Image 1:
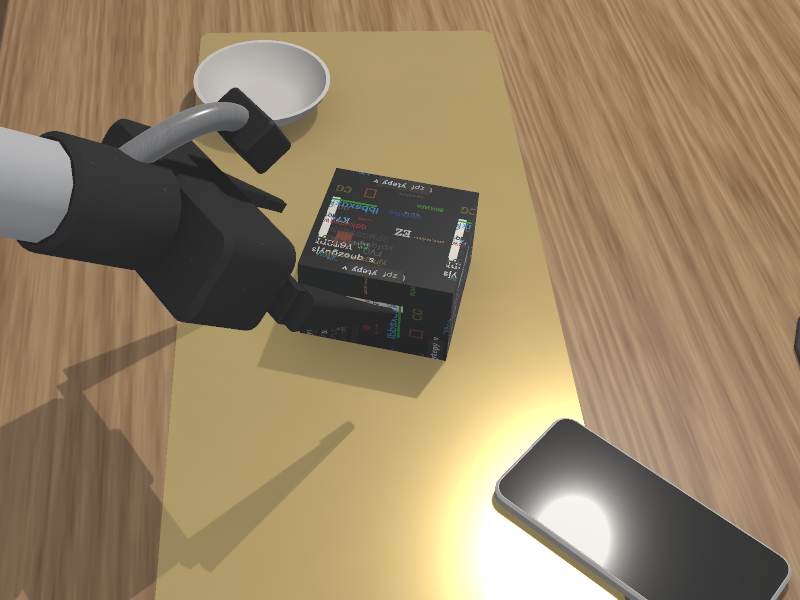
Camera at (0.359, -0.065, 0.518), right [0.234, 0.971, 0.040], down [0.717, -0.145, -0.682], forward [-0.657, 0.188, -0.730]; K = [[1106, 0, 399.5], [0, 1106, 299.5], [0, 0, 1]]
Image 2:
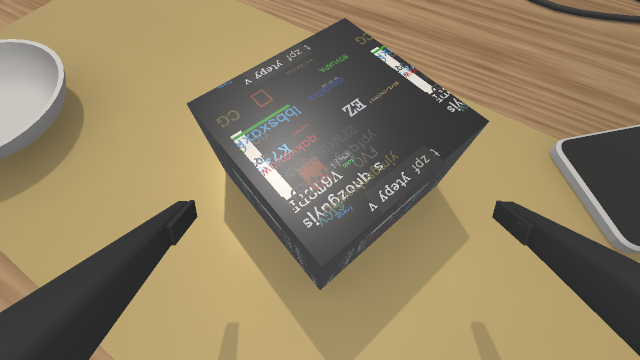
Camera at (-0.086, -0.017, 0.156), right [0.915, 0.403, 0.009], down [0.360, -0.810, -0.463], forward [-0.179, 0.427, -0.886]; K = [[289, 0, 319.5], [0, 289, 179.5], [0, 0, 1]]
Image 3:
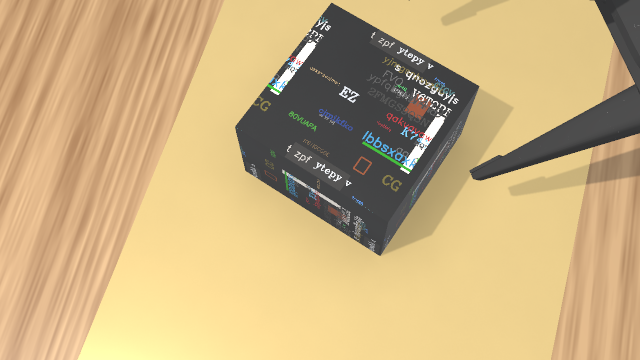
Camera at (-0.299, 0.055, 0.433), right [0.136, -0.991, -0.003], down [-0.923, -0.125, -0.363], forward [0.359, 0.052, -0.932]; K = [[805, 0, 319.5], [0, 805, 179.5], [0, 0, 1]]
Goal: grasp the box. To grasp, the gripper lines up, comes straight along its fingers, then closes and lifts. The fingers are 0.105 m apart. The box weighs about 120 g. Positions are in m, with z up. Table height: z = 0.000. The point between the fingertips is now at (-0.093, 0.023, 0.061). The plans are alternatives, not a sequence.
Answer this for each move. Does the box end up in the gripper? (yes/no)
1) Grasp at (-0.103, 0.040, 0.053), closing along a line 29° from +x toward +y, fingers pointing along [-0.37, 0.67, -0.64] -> no
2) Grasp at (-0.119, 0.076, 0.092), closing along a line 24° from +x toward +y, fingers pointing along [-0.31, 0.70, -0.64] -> no
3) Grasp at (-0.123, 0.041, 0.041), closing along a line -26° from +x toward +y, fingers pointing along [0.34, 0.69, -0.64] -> yes
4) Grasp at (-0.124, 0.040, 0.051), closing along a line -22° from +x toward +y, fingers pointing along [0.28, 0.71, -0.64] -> yes
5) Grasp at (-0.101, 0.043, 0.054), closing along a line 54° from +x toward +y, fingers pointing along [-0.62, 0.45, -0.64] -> no
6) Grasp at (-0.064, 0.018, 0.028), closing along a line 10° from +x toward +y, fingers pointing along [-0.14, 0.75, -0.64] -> no
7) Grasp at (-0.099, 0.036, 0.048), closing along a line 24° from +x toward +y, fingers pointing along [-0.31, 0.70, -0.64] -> no
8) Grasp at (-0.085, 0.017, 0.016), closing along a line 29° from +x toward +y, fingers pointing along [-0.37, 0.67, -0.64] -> no
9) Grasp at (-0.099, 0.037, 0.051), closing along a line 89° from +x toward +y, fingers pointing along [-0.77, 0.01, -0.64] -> no
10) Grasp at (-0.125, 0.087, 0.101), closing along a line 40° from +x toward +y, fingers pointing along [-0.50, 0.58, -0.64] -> no
